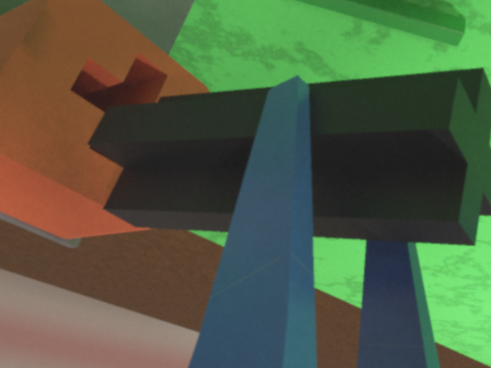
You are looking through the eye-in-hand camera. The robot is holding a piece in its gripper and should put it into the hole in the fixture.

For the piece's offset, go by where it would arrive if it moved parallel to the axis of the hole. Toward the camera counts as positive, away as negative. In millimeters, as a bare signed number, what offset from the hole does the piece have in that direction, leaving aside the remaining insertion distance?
13

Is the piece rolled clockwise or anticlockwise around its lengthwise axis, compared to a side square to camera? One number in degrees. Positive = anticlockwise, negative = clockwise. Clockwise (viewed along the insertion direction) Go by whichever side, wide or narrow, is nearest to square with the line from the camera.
-31

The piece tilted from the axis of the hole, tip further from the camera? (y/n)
No

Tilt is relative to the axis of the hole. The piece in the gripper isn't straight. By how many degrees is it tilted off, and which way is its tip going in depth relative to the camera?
2°, tip toward the camera

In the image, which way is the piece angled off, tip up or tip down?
Tip up

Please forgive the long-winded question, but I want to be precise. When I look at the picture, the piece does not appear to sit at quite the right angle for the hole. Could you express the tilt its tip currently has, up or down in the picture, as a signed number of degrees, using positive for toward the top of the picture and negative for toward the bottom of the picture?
+8°

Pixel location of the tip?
[148, 160]

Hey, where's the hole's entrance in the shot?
[131, 108]

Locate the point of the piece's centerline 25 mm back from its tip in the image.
[215, 158]

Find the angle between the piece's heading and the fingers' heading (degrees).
74

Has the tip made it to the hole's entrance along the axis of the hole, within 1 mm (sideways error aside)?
No

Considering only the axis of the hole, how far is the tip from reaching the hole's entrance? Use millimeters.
17 mm

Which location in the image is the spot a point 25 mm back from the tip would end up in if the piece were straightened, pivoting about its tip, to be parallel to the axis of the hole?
[209, 146]

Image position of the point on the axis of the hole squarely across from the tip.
[167, 98]

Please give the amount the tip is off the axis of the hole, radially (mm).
20
